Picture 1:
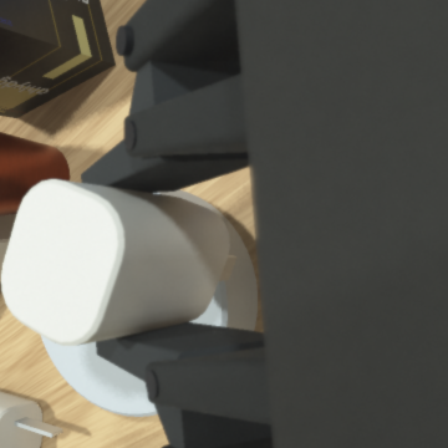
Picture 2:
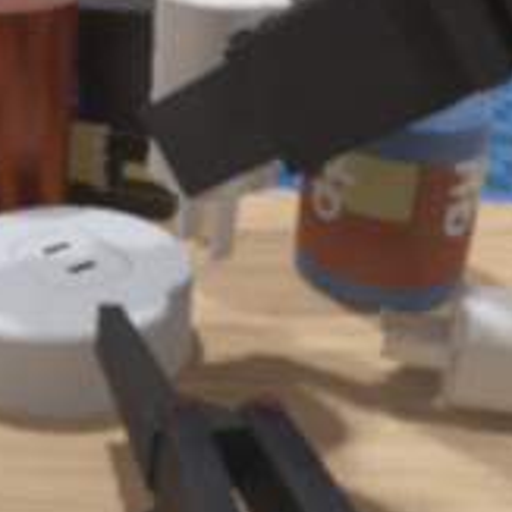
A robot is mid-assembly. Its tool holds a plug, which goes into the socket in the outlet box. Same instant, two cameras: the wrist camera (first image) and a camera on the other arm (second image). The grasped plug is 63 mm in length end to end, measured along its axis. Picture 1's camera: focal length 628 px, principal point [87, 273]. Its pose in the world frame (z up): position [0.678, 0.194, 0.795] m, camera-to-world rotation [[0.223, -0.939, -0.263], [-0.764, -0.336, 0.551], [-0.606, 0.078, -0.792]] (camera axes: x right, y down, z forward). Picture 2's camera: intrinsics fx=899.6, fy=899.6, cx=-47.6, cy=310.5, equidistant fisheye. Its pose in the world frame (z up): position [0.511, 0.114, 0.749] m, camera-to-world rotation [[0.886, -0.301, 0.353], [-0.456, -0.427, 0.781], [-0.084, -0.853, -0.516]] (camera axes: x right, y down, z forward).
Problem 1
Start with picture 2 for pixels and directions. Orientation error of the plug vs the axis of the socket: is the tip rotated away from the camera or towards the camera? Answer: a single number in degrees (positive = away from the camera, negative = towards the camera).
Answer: -1
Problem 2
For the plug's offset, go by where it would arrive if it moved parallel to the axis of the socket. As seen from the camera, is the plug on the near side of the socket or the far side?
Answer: near
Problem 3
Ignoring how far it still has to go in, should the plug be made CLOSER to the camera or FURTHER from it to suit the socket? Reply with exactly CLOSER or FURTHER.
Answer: FURTHER
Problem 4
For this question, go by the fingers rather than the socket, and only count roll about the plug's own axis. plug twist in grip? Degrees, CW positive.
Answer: +26°
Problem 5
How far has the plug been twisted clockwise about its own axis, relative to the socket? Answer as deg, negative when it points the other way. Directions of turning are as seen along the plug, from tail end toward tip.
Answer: +1
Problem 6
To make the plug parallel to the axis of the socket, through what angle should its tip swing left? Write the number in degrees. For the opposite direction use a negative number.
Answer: -3
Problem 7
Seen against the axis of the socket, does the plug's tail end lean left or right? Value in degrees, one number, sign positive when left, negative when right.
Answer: -3
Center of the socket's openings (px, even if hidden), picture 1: [117, 288]
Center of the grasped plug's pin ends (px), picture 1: [209, 258]
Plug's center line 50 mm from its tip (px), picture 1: [98, 261]
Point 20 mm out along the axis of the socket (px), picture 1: [77, 295]
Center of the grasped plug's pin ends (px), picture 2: [204, 249]
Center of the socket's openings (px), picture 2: [69, 257]
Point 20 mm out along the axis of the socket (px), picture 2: [67, 187]
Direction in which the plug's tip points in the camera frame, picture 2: [0.03, 0.86, 0.50]
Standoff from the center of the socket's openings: 9.0 mm
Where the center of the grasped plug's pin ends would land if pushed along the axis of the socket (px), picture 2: [202, 281]
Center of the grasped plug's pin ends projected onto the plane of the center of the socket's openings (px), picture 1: [224, 256]
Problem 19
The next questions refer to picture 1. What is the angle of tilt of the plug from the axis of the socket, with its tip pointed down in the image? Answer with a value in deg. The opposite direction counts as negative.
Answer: +2
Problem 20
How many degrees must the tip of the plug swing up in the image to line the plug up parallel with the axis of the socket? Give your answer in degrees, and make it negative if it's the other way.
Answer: +2
